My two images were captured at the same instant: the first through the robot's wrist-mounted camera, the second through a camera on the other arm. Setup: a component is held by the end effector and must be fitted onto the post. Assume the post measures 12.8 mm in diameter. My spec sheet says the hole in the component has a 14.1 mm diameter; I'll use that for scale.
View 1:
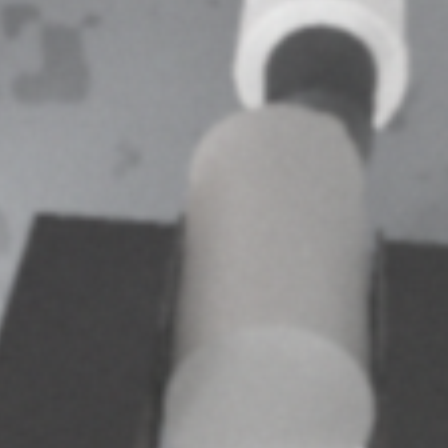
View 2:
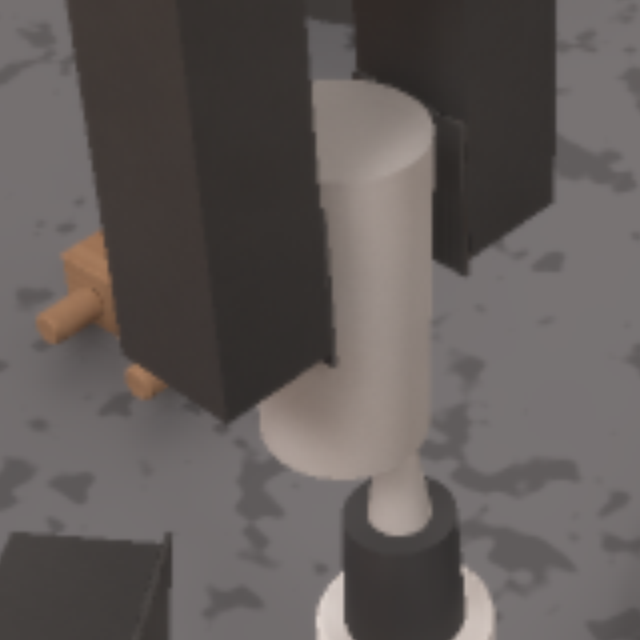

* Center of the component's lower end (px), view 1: [276, 176]
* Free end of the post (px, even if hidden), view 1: [314, 189]
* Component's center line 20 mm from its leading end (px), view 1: [272, 303]
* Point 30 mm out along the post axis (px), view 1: [304, 380]
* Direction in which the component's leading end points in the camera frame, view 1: [-0.02, -0.38, 0.92]
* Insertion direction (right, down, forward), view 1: [0.01, -0.36, 0.93]
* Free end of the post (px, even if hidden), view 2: [395, 441]
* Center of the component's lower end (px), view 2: [344, 423]
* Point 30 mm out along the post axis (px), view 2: [382, 190]
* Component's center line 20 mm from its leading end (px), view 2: [341, 257]
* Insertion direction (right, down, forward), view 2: [0.01, 0.82, 0.58]
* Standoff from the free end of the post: 3 mm
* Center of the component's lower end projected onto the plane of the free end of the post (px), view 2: [346, 447]
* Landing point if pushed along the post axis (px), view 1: [278, 159]
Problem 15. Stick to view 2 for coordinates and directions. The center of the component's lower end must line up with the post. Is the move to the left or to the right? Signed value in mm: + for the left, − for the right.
-5
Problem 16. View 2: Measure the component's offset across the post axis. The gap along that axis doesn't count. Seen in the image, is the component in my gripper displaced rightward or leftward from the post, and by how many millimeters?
Leftward, 5 mm
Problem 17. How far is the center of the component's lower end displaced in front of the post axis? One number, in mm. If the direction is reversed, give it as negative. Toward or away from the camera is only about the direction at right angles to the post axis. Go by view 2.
0
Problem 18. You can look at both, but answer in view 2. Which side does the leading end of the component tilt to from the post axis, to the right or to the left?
Left
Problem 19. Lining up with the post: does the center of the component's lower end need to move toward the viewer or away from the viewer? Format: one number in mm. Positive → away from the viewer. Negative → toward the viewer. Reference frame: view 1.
3
